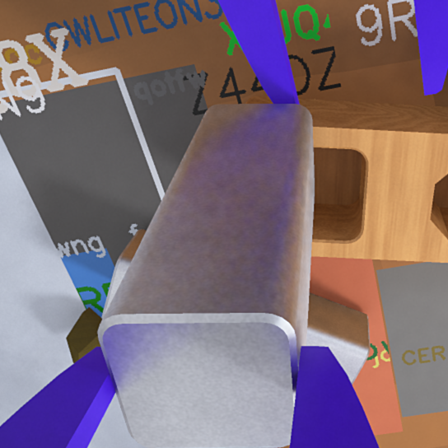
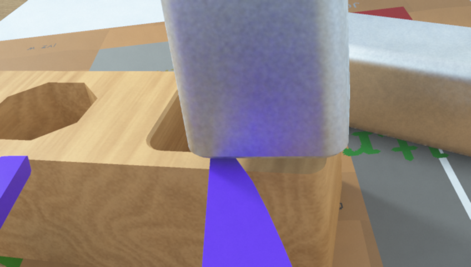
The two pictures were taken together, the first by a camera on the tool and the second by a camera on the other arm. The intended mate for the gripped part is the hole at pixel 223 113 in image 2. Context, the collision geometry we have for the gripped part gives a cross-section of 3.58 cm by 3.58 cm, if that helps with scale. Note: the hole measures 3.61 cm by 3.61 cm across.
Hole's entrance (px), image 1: [315, 196]
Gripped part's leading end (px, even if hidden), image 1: [261, 155]
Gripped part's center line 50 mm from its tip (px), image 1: [245, 225]
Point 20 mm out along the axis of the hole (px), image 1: [313, 217]
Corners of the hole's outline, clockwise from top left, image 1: [266, 145], [367, 150], [360, 242], [268, 238]
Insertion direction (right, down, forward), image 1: [0.00, -0.54, 0.84]
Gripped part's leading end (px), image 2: [274, 121]
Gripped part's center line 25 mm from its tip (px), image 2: [264, 21]
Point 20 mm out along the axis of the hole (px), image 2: [213, 50]
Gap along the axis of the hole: 9 mm
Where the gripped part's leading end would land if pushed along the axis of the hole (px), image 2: [277, 152]
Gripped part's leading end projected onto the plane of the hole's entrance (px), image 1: [264, 147]
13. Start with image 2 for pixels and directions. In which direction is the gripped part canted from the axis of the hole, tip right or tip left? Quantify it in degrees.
0°
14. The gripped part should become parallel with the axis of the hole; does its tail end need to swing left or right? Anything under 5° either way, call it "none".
none
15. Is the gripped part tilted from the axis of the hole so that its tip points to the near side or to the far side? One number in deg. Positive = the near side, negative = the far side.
5
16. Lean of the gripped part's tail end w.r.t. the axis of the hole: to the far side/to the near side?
Far side
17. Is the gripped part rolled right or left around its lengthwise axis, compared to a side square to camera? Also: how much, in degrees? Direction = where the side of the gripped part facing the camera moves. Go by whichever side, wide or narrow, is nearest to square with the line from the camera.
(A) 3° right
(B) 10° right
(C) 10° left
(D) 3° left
C
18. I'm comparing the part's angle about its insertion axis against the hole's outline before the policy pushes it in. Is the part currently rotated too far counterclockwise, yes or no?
Yes.
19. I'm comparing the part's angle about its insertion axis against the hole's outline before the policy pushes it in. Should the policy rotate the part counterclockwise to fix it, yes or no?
No.
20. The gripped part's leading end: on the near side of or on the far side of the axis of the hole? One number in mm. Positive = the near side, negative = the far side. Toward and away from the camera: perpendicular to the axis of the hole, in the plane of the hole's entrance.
22
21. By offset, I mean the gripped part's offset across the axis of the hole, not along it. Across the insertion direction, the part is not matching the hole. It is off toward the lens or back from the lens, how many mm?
Toward the lens, 22 mm.
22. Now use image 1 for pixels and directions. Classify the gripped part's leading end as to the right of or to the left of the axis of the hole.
Left
